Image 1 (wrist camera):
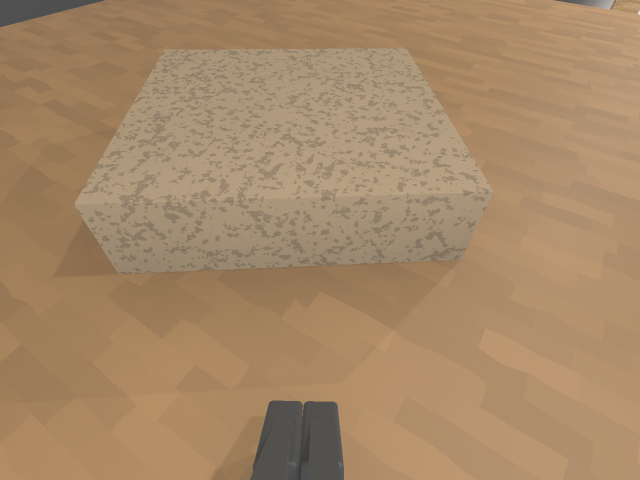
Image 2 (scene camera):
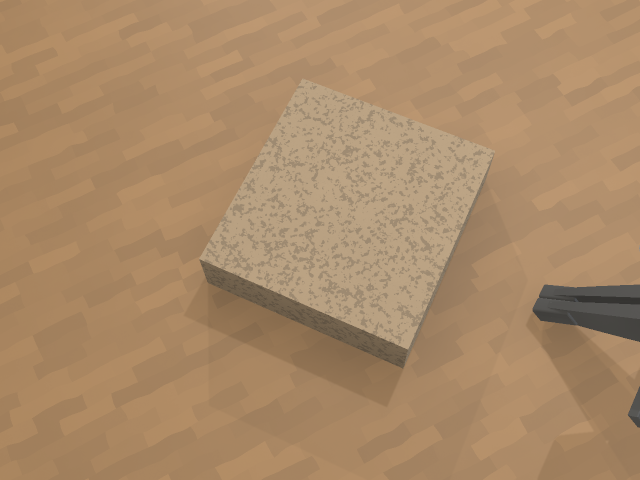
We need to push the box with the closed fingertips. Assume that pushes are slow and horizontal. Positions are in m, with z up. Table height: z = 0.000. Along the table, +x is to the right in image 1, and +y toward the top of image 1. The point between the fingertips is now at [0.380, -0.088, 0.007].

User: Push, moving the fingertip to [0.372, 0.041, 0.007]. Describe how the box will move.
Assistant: It slides along with almost no turn.
